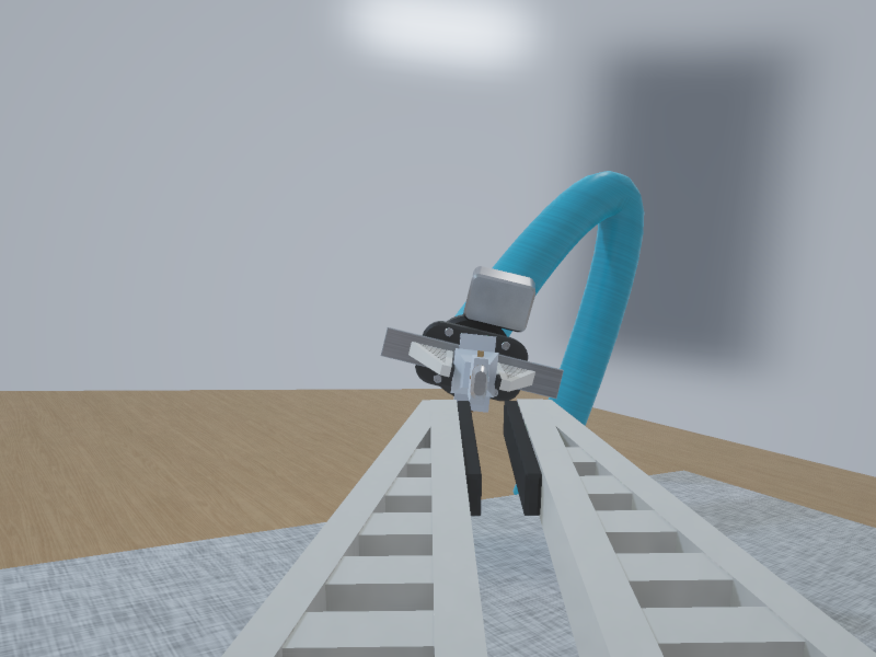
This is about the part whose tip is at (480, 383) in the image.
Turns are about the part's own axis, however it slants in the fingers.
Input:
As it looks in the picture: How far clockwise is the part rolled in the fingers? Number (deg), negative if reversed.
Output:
-7.7
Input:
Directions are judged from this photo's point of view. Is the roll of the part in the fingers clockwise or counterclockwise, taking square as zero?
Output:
Counterclockwise
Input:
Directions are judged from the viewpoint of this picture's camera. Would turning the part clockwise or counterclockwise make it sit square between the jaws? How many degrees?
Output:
7.7° clockwise
